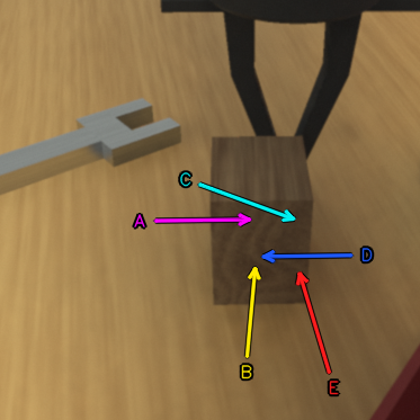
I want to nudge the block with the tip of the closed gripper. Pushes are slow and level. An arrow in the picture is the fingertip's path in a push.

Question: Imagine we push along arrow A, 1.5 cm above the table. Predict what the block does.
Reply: It slides, and turns clockwise by about 40° (seen from above).

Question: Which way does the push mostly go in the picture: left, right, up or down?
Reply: right

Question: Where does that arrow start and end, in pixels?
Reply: From (155, 220) to (248, 219)
